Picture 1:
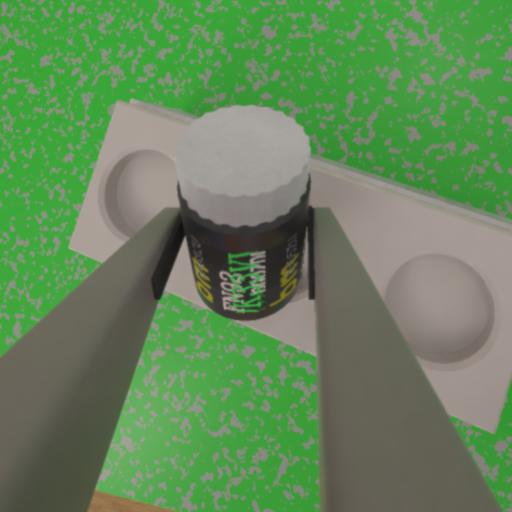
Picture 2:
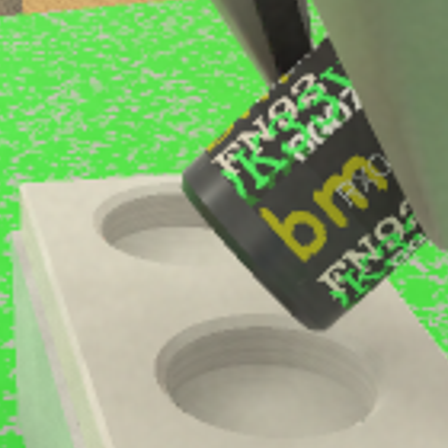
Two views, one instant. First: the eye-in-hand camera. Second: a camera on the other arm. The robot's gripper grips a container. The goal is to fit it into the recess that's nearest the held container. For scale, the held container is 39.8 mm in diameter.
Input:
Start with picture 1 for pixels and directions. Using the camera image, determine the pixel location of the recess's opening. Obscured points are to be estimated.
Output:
[278, 247]
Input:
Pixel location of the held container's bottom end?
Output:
[249, 270]
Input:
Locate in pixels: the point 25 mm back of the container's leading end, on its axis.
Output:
[247, 229]
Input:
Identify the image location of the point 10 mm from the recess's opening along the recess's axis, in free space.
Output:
[272, 252]
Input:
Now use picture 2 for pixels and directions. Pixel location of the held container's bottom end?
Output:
[247, 258]
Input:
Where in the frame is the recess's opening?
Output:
[272, 371]
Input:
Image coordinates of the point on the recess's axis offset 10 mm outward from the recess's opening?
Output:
[276, 326]
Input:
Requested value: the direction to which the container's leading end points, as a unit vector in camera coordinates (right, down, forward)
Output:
[-0.74, 0.66, 0.12]
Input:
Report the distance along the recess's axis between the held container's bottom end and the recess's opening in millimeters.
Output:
23 mm
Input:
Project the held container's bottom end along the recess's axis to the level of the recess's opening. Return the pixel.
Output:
[239, 364]
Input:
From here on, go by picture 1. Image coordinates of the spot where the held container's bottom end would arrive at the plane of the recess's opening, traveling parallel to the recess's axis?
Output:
[266, 257]
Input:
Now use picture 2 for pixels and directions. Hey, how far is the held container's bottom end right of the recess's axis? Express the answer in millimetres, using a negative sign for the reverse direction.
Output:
-7
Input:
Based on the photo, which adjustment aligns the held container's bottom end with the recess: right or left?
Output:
Right
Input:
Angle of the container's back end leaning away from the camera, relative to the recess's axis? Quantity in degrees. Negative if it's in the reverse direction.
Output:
22.0
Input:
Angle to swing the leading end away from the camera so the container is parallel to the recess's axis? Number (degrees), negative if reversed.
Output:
22.0
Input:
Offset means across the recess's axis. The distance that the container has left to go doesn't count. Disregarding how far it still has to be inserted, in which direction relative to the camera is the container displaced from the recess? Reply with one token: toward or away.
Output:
away
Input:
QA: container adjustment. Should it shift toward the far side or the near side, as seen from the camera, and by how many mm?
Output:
Near side, 2 mm
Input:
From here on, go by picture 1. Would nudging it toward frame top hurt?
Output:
No
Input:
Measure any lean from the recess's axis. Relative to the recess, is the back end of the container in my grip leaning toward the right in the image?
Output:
Yes
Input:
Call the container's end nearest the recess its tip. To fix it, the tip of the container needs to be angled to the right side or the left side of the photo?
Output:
It needs to be angled to the right side.
